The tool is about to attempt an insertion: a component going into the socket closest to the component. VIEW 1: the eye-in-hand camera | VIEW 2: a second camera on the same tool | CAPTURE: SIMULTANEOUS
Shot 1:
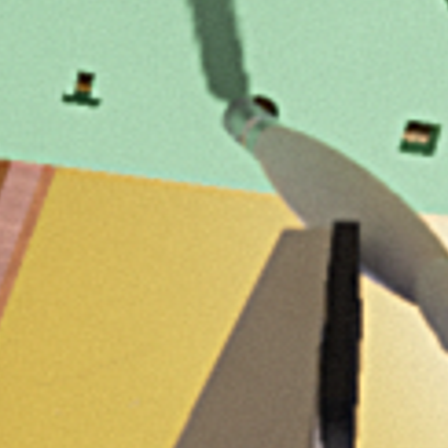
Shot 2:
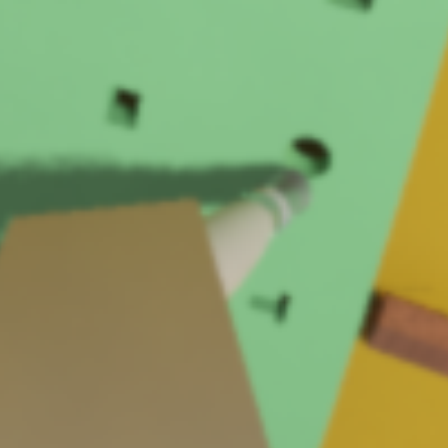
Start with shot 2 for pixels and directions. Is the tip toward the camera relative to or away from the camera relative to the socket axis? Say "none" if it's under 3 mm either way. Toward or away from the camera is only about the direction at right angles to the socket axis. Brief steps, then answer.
Shot 2: tip at (290, 189), socket at (308, 157)
Shot 1: tip at (241, 117), socket at (257, 114)
Let g be the gap along the axis, d the offset away from shot 2's camera, and s the offset to the right in shot 2
s ≈ -0.8 mm
In shot 2 it looks 3.8 mm out along the axis: 0.54 g + 0.84 d = 3.8
In shot 1 it looks 0.1 mm out along the axis: 0.47 g - 0.31 d + 0.83 s = 0.1
Solving: g = 3.2 mm, d = 2.4 mm
Final answer: none
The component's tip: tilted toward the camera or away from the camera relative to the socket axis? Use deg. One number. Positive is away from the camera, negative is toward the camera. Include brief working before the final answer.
Tip at (290, 189)
20 mm back along its center line: (220, 249)
If it were straight, that would be at (257, 303)
The difference has a component of 35.2 px toward the camera
At about 8.35 px/mm, that's 35.2 / 8.35 = 4.2 mm
Its back end leans asin(4.2 / 20) = 12° that way, so its tip points away from the camera
Final answer: 12
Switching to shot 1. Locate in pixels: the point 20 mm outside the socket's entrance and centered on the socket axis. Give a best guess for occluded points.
(269, 200)
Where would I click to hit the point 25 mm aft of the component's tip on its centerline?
(317, 182)
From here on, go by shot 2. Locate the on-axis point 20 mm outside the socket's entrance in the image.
(277, 266)
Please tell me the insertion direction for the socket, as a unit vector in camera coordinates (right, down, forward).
[0.24, -0.39, 0.89]
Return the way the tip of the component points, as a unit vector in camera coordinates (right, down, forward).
[0.42, -0.13, 0.90]
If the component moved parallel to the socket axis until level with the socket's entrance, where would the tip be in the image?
(295, 173)
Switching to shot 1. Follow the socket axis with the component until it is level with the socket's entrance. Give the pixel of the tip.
(239, 105)
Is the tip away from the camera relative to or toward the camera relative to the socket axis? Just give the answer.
Toward
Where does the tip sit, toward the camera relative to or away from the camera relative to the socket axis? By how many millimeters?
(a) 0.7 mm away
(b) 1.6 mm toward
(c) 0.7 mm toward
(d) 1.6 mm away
b
